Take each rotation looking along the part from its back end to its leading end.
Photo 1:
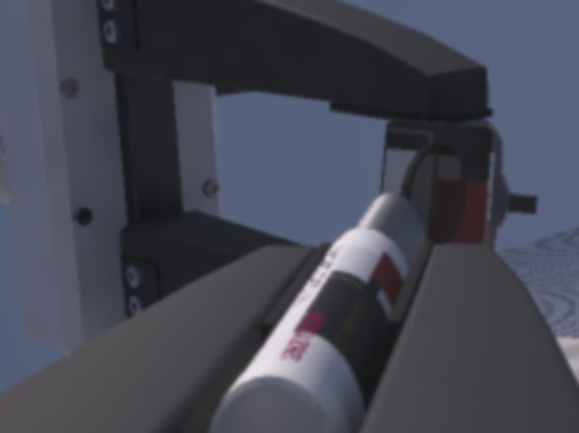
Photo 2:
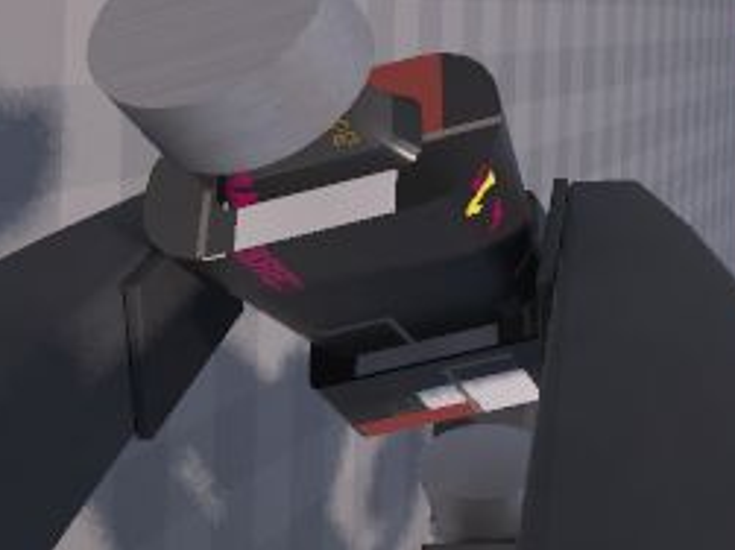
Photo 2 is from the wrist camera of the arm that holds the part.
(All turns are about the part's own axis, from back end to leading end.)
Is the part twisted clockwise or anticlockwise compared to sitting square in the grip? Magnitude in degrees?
5° anticlockwise
